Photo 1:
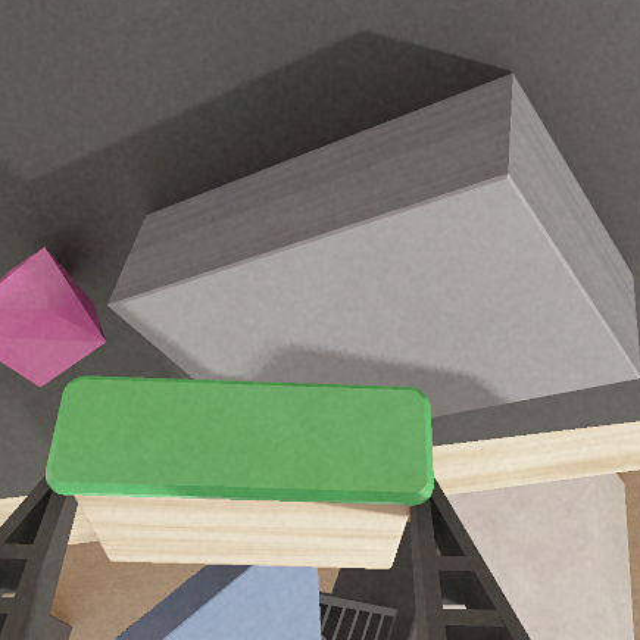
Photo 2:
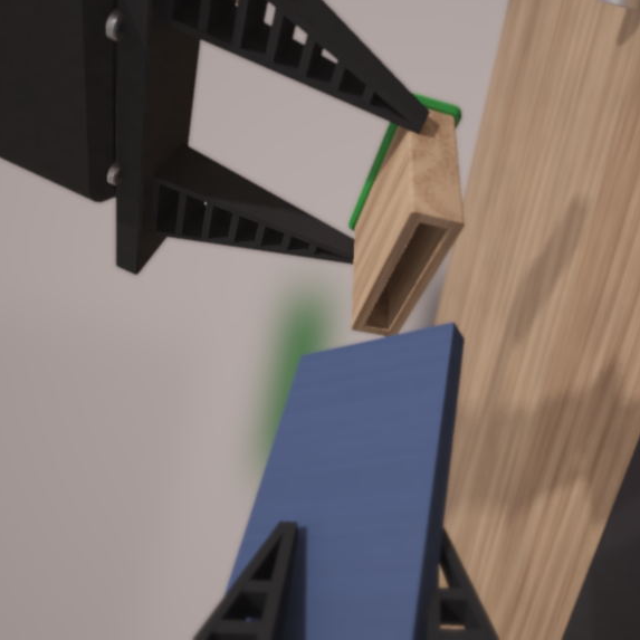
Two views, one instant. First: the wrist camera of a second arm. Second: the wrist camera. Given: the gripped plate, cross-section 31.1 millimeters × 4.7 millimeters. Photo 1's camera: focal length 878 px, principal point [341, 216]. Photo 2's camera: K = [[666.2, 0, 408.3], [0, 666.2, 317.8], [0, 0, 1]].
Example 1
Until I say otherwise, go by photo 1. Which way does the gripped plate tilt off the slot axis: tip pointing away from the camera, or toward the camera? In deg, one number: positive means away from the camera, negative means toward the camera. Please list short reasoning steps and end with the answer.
Tip at [219, 572]
10 mm back along its center line: [226, 605]
If it were straight, that would be at [224, 591]
The difference has a component of 14.4 px toward the camera
At about 7.12 px/mm, that's 14.4 / 7.12 = 2.0 mm
Its rear end leans asin(2.0 / 10) = 12° that way, so its tip points away from the camera
Final answer: +12
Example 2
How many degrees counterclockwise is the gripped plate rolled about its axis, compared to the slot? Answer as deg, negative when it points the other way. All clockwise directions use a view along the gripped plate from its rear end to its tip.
-43
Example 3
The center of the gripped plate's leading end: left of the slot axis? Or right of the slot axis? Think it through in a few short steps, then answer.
Tip at [219, 572], slot at [253, 526]
Gap along the axis ≈ 11.7 mm
Pushed straight in, it lands at [214, 547]
Its miss has a component of 42.2 px left
Scale that way ≈ 7.89 px/mm
Offset = 42.2 / 7.89 = 5.3 mm
Final answer: Left
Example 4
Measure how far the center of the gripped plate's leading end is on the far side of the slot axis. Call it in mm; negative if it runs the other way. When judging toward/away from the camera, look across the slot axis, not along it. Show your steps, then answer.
Photo 1: tip at [219, 572], slot at [253, 526]
Photo 2: tip at [379, 346], slot at [402, 282]
Let g be the gap along the axis, d the offset away from photo 1's camera, and s the offset to the right in photo 1
s ≈ -5.4 mm
In photo 1 it looks 5.4 mm out along the axis: 0.3 g - 0.95 d - 0.07 s = 5.4
In photo 2 it looks 11.4 mm out along the axis: 0.78 g + 0.35 d - 0.51 s = 11.4
Solving: g = 11.8 mm, d = -1.6 mm
Final answer: -1.6
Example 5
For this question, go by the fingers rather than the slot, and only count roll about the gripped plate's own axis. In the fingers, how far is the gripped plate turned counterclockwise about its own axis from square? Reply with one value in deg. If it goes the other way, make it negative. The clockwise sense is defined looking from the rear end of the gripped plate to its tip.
+28
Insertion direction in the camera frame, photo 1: [0.05, -0.60, -0.80]
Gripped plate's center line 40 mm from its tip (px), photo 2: [330, 566]
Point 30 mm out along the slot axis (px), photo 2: [405, 431]
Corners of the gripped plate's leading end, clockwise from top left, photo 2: [301, 354], [454, 320], [465, 338], [314, 369]
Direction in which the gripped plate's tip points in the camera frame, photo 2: [0.14, -0.74, 0.66]
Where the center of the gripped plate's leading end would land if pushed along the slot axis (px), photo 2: [380, 294]
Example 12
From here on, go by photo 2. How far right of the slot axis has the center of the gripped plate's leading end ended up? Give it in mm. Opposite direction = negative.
-4.2
